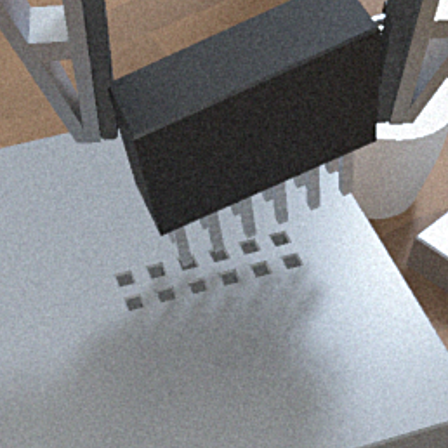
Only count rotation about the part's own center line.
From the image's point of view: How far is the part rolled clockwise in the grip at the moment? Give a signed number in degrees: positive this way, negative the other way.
-17
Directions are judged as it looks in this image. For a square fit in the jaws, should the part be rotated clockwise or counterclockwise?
clockwise
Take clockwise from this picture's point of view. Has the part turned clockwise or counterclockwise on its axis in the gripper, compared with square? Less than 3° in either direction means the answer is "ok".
counterclockwise
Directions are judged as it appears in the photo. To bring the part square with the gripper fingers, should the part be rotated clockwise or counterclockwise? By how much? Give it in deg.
clockwise, 17°
